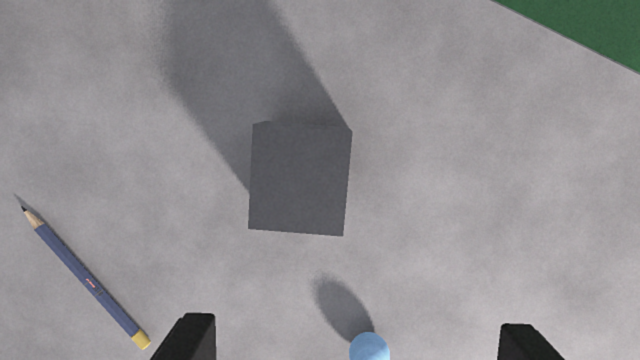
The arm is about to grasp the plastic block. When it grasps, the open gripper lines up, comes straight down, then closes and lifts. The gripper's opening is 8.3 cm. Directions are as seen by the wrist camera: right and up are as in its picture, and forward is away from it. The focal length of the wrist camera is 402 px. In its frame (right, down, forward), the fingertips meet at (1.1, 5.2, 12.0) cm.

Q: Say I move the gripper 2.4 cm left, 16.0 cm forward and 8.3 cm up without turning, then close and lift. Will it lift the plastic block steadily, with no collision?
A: Yes

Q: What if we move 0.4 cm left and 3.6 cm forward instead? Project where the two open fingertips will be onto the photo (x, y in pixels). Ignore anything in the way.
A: (231, 310) and (445, 317)

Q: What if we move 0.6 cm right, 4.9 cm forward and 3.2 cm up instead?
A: (261, 225) and (459, 231)

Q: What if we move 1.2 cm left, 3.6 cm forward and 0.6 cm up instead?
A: (209, 296) and (424, 303)

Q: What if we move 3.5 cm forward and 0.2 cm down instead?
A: (239, 316) and (456, 324)

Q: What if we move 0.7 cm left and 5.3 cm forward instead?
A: (231, 297) and (424, 304)

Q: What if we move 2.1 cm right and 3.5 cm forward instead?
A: (293, 311) and (509, 318)

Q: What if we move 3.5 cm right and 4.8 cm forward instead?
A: (329, 301) and (529, 307)
